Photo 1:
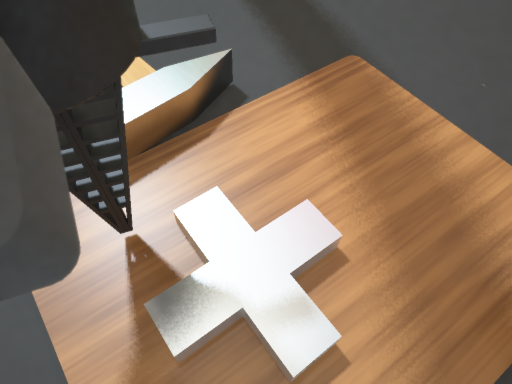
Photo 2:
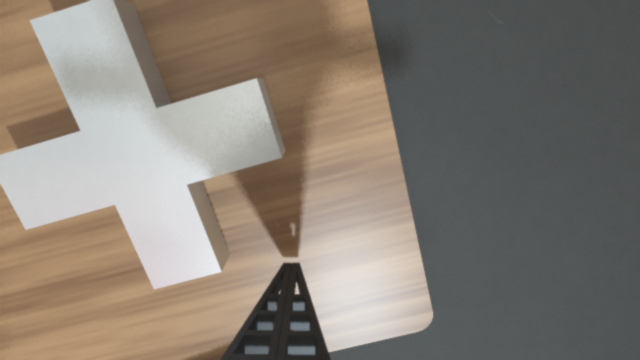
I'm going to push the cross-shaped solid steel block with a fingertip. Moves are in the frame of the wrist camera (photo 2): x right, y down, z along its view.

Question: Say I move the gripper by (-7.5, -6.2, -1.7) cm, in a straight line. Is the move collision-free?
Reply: No

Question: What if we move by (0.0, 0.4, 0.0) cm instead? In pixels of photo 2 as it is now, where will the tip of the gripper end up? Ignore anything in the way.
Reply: (291, 276)
